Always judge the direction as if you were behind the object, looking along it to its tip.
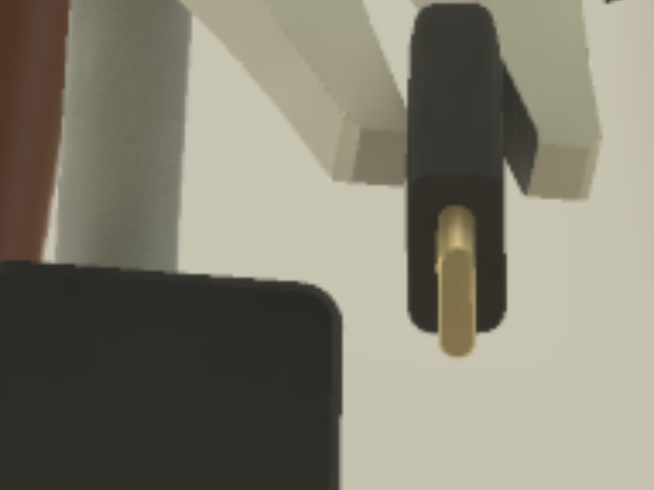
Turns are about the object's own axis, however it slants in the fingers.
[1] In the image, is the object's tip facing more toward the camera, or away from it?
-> toward
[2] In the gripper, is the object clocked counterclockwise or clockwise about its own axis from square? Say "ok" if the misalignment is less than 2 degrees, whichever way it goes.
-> clockwise
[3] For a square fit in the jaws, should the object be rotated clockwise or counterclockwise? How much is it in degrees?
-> counterclockwise, 11.3 degrees
